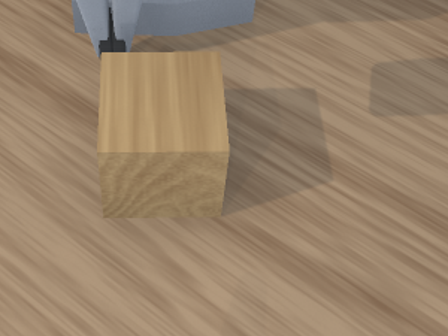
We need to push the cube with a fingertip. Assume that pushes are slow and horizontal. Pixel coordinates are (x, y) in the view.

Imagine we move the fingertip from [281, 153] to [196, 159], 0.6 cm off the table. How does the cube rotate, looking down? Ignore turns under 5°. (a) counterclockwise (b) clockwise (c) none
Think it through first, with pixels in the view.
In the view, it goes mostly left.
The center of mass is at [161, 135]. Projected to the push's height, it's at [160, 160].
The push's line passes through the center of mass.
Pushing left, through the center of mass, slides it with almost no turn.
Answer: c
